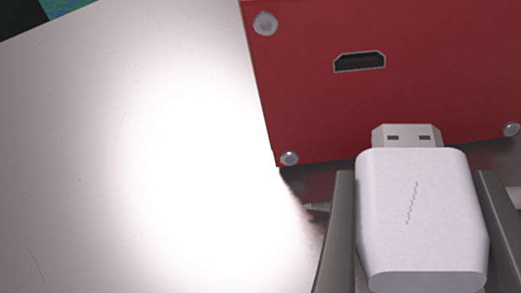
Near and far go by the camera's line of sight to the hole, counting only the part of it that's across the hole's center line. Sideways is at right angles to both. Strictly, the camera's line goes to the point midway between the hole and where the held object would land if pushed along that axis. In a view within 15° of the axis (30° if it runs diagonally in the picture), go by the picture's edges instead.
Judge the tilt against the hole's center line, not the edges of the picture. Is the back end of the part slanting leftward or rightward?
It slants leftward.
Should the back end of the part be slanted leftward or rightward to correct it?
It should be slanted rightward.
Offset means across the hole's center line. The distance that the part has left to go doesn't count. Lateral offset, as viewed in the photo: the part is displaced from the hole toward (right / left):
Right
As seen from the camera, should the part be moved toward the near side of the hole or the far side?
far
